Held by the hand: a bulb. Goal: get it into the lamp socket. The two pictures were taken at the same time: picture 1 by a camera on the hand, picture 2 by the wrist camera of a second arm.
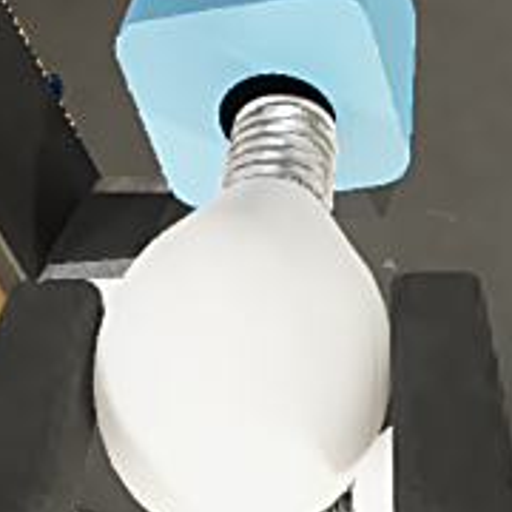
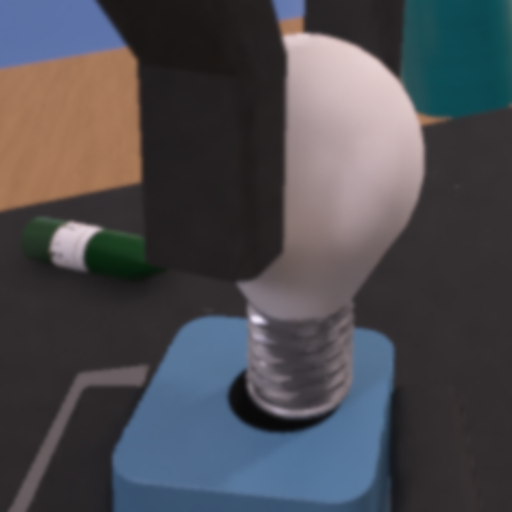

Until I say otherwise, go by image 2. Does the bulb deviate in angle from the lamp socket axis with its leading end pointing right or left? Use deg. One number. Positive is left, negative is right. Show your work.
Leading end at (300, 384)
30 mm back along its center line: (302, 170)
If it were straight, that would be at (302, 170)
The difference has a component of 0.0 px left
At about 8.02 px/mm, that's 0.0 / 8.02 = 0.0 mm
Its rear end leans asin(0.0 / 30) = 0° that way
Final answer: 0
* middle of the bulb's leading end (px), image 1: (285, 133)
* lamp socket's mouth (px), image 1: (277, 119)
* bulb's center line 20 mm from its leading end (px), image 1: (262, 265)
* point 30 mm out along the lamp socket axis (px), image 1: (237, 328)
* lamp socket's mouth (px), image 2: (286, 392)
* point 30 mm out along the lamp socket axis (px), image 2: (287, 177)
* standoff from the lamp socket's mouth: 0.7 mm
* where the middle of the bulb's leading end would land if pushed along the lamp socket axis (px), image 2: (300, 389)
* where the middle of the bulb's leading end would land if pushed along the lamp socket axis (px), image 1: (286, 129)
